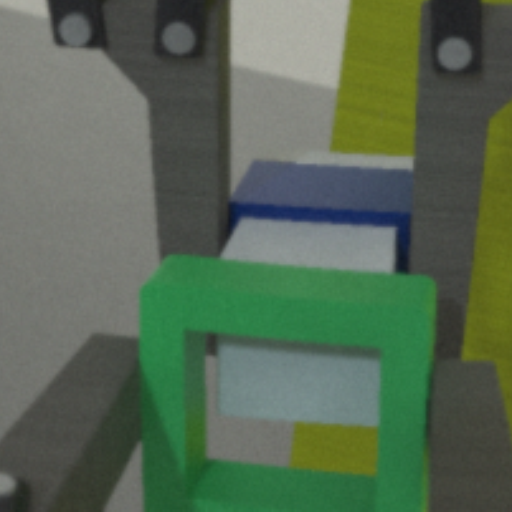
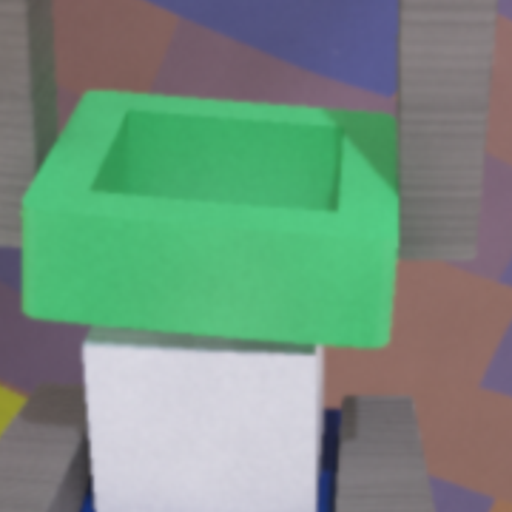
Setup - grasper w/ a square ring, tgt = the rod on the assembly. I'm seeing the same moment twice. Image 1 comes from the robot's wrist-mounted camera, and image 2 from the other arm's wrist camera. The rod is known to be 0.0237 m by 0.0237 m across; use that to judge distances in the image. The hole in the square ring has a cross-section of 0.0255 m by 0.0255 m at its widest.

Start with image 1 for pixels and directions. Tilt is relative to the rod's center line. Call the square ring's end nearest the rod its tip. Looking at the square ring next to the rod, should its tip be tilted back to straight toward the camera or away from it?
Its tip should be tilted back away from the camera.
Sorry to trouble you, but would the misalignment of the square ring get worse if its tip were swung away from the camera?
No
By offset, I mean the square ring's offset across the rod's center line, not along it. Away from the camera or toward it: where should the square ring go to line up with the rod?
Toward it
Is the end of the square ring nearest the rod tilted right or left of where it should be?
right
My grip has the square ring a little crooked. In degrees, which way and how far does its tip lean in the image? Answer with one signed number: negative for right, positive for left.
-3°
